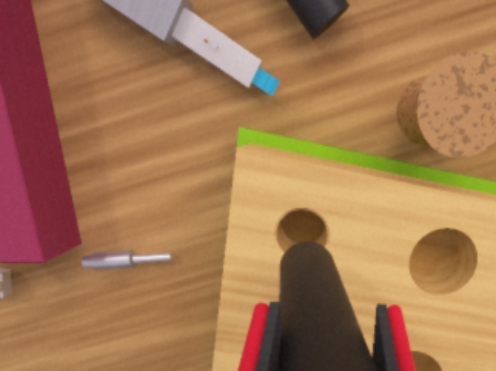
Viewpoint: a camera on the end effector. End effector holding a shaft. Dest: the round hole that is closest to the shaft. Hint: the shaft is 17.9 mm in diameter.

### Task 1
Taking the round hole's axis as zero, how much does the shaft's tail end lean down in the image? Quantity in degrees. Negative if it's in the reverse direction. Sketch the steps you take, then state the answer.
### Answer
Tip at [307, 268]
50 mm back along its center line: [319, 334]
If it were straight, that would be at [305, 334]
The difference has a component of 0.1 px down in the image
At about 4.07 px/mm, that's 0.1 / 4.07 = 0.0 mm
Its tail end leans asin(0.0 / 50) = 0° that way
=> 0
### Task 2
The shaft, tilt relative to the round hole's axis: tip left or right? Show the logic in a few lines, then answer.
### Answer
Tip at [307, 268]
50 mm back along its center line: [319, 334]
If it were straight, that would be at [305, 334]
The difference has a component of 14.1 px right
At about 4.51 px/mm, that's 14.1 / 4.51 = 3.1 mm
Its tail end leans asin(3.1 / 50) = 4° that way, so its tip points left
=> left
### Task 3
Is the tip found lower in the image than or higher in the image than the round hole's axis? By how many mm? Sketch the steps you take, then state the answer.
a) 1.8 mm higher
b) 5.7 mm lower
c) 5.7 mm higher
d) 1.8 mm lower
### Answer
Tip at [307, 268], round hole at [302, 236]
Gap along the axis ≈ 21.7 mm
Pushed straight in, it lands at [307, 251]
Its miss has a component of 15.3 px down in the image
Scale that way ≈ 2.7 px/mm
Offset = 15.3 / 2.7 = 5.7 mm
=> b
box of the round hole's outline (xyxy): [276, 210, 327, 260]
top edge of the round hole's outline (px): [301, 210]
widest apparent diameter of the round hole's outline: 52 px
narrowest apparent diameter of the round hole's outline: 50 px
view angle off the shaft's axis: 17°
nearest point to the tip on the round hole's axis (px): [300, 251]
